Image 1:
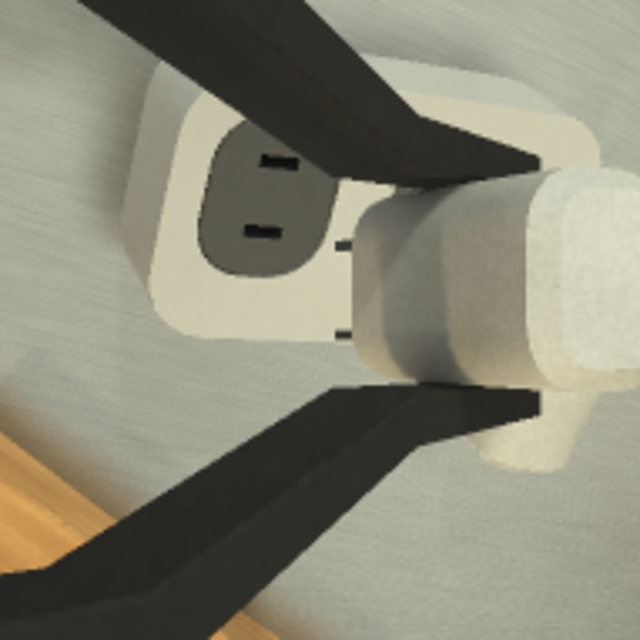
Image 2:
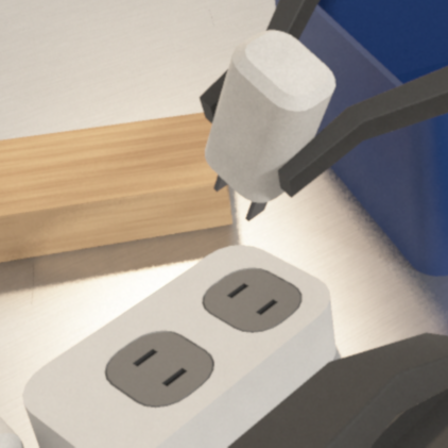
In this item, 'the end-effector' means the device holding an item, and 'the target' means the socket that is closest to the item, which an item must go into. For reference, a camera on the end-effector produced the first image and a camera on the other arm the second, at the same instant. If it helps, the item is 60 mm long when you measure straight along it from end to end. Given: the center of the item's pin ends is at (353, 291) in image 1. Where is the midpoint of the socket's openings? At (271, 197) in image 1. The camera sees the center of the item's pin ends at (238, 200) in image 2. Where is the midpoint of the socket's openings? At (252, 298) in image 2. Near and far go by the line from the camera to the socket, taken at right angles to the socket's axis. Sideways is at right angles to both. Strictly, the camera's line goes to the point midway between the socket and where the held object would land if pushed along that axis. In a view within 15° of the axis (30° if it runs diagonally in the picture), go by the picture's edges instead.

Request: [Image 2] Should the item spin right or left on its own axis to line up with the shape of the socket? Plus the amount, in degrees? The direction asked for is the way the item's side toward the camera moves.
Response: left, 2 degrees
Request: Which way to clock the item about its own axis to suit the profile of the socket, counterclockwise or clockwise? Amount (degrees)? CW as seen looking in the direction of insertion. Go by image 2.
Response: clockwise, 2 degrees
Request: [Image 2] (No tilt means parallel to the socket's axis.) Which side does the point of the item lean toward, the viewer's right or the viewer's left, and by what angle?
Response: The viewer's left, 16°
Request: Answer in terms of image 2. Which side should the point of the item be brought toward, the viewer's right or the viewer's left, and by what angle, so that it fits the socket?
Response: The viewer's right, 16°
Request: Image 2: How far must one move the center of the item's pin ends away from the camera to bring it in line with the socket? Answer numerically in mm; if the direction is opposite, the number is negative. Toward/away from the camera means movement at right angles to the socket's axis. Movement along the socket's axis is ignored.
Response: +1
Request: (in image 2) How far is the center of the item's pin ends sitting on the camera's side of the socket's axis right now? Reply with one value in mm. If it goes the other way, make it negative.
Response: +1
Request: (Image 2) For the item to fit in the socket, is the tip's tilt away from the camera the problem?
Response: Yes
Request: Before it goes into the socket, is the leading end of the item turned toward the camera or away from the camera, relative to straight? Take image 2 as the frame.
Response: away
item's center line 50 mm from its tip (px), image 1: (560, 281)
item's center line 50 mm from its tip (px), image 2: (278, 88)
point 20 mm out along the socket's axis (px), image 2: (243, 246)
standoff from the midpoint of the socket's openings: 37 mm
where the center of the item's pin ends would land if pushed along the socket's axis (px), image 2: (255, 299)
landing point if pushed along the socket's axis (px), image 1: (270, 192)
